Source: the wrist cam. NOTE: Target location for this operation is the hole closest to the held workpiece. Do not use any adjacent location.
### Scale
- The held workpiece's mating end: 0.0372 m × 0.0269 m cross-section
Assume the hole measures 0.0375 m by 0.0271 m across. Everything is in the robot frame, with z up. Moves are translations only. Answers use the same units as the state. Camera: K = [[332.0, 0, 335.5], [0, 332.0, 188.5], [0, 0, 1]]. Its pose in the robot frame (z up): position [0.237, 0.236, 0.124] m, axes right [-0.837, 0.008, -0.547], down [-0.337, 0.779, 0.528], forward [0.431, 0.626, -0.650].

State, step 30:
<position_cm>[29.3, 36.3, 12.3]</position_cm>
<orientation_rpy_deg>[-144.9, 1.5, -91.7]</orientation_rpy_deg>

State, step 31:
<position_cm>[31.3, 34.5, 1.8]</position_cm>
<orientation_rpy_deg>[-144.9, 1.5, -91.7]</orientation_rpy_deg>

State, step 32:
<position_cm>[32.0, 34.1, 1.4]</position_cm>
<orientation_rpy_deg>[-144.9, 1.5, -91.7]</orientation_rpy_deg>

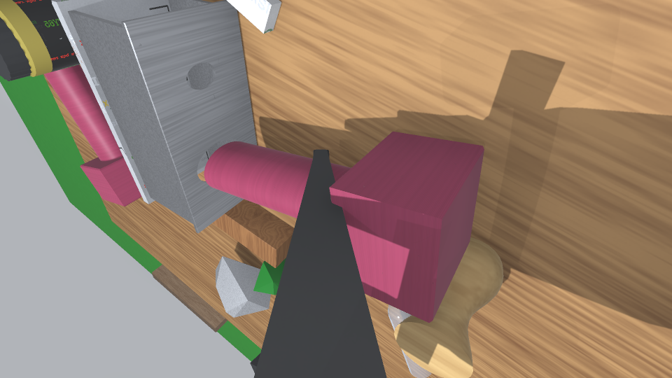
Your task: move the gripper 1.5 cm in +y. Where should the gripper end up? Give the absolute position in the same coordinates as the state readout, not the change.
[32.0, 35.6, 1.4]

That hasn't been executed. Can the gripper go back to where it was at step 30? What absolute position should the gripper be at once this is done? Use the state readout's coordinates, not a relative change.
[29.3, 36.3, 12.3]

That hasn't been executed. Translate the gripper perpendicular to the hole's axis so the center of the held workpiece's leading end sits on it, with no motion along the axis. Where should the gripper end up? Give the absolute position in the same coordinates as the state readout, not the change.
[32.0, 34.5, 1.0]
